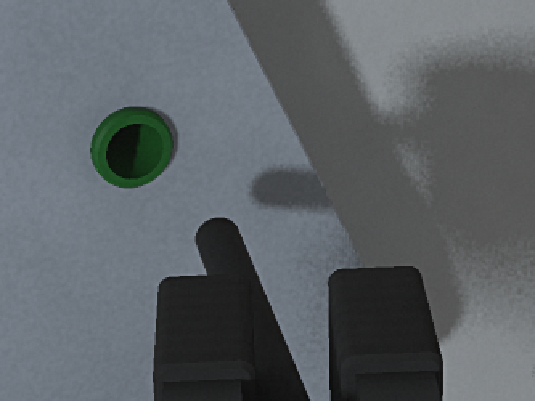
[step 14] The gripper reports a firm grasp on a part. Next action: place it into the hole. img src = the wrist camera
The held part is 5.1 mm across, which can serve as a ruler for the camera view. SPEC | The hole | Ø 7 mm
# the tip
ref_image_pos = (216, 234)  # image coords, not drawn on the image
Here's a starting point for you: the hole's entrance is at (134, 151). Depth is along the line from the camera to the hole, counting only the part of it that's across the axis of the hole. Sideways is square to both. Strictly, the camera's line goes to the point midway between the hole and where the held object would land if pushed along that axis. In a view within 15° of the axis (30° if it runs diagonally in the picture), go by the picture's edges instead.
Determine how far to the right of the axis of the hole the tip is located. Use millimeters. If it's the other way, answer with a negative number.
+1.3

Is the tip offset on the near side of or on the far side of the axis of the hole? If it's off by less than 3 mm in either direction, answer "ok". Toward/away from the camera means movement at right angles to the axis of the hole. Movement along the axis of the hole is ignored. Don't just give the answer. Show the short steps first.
Tip at (216, 234), hole at (134, 151)
Gap along the axis ≈ 11.7 mm
Pushed straight in, it lands at (181, 192)
Its miss has a component of 61.1 px to the far side
Scale that way ≈ 7.33 px/mm
Offset = 61.1 / 7.33 = 8.3 mm
Final answer: Far side

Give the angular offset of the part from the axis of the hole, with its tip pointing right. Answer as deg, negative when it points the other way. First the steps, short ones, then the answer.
Tip at (216, 234)
30 mm back along its center line: (271, 374)
If it were straight, that would be at (323, 366)
The difference has a component of 45.2 px left
At about 10.12 px/mm, that's 45.2 / 10.12 = 4.5 mm
Its tail end leans asin(4.5 / 30) = 9° that way, so its tip points right
Final answer: +9
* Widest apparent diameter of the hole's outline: 60 px
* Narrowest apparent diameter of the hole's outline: 52 px
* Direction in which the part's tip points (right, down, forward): [-0.18, -0.54, 0.82]
